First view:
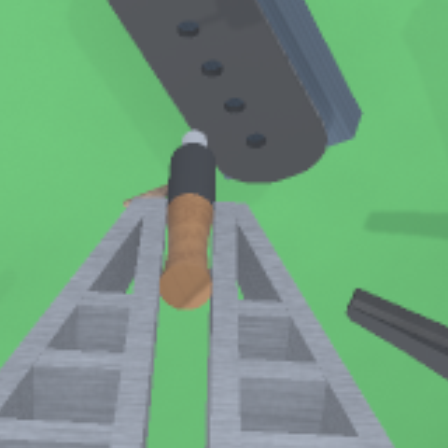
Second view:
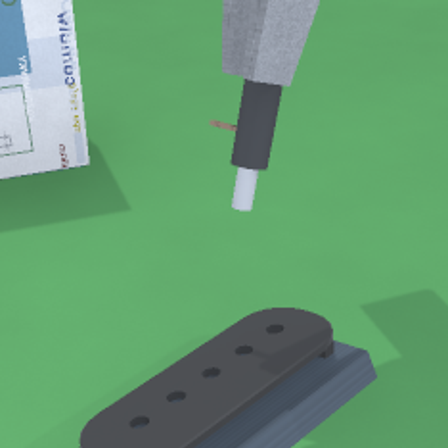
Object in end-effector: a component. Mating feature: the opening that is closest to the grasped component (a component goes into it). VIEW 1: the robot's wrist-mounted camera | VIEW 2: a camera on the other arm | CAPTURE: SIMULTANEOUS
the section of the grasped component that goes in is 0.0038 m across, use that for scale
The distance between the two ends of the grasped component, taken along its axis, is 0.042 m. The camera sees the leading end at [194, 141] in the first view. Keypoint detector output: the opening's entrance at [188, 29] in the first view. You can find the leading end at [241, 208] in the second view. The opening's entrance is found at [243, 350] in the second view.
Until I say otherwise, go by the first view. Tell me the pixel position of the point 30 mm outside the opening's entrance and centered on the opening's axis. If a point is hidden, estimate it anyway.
[191, 151]
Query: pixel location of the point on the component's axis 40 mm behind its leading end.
[186, 280]
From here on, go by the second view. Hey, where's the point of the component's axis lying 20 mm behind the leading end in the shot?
[262, 92]
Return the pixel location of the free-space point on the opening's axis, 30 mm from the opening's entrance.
[227, 213]
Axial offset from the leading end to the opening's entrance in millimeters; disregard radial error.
30.4 mm
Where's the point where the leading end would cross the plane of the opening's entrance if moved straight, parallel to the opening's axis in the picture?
[256, 347]
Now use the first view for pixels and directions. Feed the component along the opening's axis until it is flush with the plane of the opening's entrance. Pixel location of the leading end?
[191, 17]
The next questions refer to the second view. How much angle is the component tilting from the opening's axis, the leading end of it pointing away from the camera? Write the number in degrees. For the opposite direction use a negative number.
-9.4
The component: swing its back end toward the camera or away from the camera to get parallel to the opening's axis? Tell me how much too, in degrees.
Toward, 9.4 degrees
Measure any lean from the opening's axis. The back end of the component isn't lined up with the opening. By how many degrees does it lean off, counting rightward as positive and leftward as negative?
+17.0°
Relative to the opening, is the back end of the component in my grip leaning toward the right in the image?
Yes
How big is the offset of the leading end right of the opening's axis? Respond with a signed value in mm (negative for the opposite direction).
2.7
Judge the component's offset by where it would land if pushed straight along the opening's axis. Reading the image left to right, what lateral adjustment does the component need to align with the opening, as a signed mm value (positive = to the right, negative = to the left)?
-2.7 mm
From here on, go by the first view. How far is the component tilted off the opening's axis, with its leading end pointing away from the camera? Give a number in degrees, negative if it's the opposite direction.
19.2
